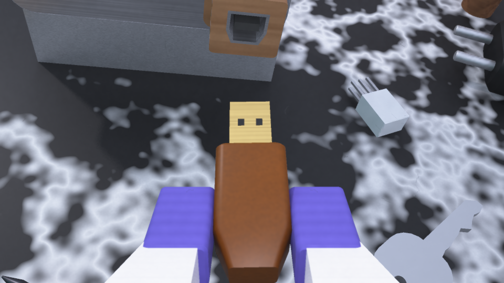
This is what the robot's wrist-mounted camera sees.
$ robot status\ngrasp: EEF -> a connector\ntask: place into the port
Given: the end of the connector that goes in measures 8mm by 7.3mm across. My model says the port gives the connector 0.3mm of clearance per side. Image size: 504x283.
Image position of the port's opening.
(246, 28)

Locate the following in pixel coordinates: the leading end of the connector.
(249, 113)

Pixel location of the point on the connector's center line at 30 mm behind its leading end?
(252, 244)

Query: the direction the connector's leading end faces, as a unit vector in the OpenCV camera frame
[-0.02, -0.78, 0.63]

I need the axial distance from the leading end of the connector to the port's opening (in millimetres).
29.2 mm

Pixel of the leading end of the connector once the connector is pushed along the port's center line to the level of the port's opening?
(247, 26)

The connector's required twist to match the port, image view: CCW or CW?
CW

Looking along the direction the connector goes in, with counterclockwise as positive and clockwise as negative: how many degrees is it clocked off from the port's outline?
8°

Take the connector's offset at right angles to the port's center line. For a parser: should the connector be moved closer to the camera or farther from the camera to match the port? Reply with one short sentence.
It should be moved farther from the camera.

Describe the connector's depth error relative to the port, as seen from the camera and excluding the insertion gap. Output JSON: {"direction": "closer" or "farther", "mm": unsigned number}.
{"direction": "closer", "mm": 0.7}

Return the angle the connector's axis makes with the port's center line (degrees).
0°
